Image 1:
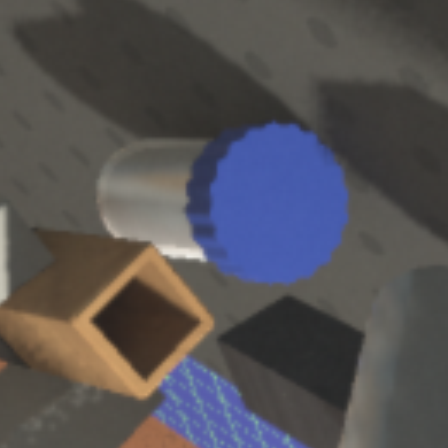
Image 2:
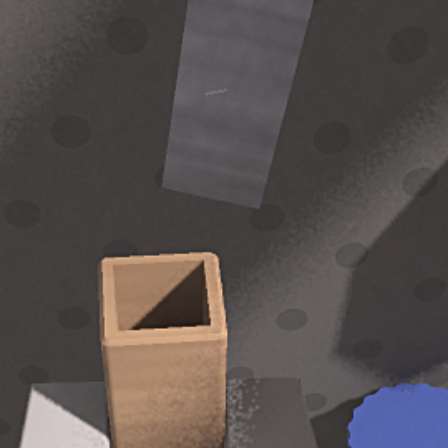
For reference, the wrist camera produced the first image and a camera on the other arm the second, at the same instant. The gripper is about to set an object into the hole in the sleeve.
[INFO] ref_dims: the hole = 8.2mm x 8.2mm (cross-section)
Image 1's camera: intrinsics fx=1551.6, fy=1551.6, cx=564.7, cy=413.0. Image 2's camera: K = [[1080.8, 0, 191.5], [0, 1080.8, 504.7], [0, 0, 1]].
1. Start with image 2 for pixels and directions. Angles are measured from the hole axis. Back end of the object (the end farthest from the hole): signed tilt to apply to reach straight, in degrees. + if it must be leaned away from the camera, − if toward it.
8°
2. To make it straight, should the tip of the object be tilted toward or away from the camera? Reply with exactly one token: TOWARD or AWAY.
TOWARD
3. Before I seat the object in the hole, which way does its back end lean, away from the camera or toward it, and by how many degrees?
Toward the camera, by 8 degrees.
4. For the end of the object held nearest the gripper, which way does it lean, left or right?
right
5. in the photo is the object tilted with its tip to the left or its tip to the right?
left
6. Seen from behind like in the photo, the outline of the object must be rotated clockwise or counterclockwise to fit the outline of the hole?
counterclockwise
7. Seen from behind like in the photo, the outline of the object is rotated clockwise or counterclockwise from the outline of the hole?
clockwise
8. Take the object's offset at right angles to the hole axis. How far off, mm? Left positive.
-4.9 mm
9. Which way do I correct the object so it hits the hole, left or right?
left
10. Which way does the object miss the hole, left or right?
right
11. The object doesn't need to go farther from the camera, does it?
No, it doesn't.
